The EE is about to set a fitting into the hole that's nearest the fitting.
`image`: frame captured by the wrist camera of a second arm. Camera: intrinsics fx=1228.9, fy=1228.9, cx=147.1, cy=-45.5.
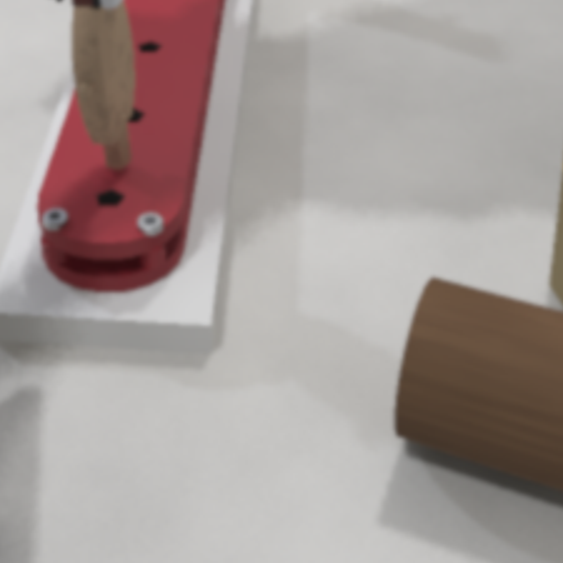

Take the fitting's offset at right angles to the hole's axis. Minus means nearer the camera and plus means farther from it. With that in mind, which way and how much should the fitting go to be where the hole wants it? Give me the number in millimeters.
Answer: -10.2 mm
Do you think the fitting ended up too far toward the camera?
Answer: No
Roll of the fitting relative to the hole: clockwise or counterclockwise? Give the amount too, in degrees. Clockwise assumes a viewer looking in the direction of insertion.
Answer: Can't tell exactly from this view: probably between 17 deg clockwise and 18 deg counterclockwise. A closer look or another angle would help.
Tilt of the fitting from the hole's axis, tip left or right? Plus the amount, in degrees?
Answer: Right, 3 deg
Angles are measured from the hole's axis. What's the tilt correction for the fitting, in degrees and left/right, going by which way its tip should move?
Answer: 3° left
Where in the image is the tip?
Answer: [117, 161]
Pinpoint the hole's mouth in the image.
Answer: [110, 198]
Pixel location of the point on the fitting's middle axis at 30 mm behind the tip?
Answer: [100, 38]
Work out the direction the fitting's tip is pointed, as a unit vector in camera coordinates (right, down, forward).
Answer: [0.10, 0.90, 0.43]
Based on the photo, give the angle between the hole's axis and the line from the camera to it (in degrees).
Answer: 53 deg
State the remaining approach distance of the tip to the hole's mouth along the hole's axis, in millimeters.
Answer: 1.5 mm
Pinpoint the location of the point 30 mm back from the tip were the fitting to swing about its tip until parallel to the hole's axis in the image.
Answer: [108, 38]
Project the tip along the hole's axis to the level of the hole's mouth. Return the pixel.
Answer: [118, 167]
